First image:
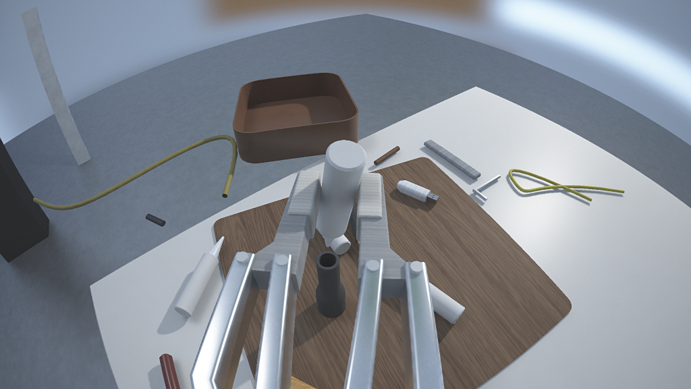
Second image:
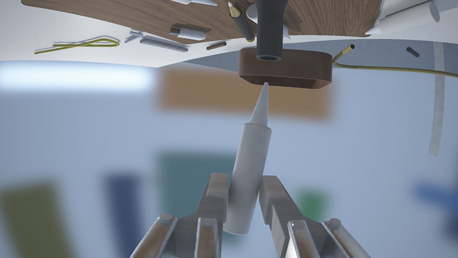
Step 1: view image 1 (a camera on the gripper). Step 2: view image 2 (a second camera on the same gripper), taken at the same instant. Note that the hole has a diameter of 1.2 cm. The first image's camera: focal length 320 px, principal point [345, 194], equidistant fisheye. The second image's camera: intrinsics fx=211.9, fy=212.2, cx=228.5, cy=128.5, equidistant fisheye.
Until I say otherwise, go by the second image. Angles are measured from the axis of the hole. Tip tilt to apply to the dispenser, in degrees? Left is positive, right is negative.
+7°
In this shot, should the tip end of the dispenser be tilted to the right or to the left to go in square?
It should be tilted to the left.
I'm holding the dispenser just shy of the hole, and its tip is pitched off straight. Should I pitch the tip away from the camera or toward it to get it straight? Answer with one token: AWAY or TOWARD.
TOWARD
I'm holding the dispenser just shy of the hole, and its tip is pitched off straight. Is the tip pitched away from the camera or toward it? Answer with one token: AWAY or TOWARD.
AWAY
